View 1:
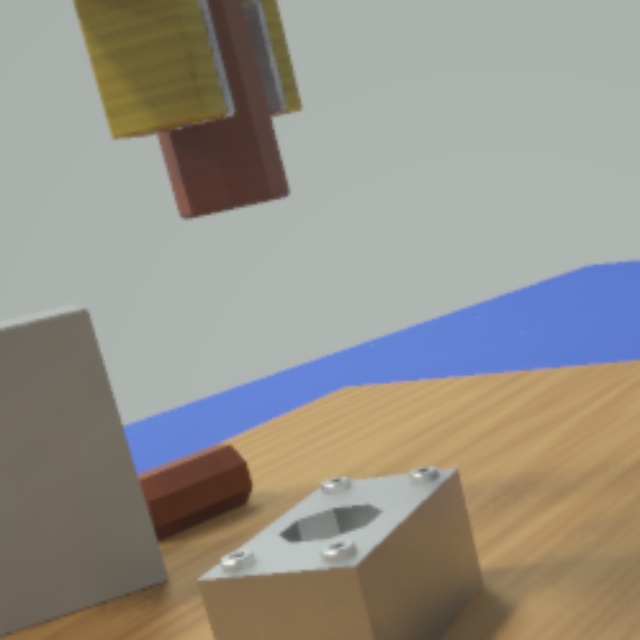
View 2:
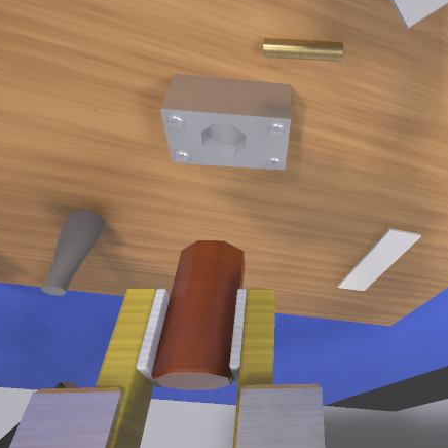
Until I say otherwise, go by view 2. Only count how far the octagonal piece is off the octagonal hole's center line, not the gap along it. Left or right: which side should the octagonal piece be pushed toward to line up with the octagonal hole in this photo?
left
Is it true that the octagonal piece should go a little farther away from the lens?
Yes
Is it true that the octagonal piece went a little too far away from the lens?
No
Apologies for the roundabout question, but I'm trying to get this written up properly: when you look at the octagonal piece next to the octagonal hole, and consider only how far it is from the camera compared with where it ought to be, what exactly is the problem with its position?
It's too close to the camera
